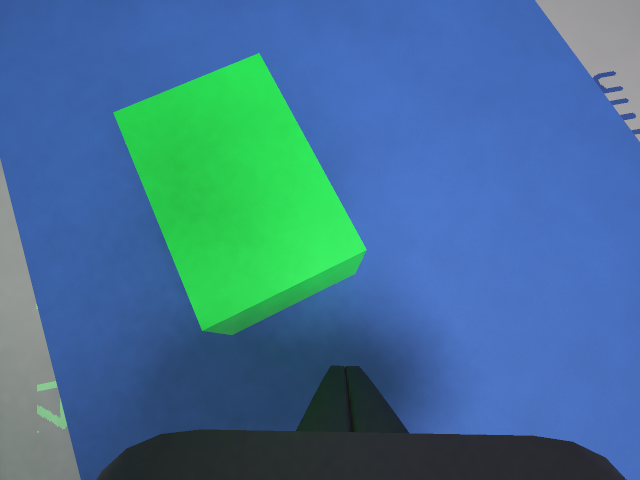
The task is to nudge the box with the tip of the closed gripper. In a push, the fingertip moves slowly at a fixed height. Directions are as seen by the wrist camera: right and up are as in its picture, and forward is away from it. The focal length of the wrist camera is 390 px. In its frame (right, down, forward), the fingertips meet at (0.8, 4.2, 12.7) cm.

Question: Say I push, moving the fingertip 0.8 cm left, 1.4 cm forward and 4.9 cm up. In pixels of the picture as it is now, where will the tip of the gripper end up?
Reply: (319, 220)

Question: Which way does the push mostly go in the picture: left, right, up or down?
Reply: up

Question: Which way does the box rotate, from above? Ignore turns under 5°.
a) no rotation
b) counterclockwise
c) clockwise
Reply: b

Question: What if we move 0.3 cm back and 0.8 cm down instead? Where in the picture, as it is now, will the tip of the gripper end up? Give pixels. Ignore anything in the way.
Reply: (345, 399)

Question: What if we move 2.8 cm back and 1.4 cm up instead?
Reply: (351, 353)

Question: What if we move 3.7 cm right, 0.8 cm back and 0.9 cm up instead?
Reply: (467, 350)

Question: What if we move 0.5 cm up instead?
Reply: (344, 354)
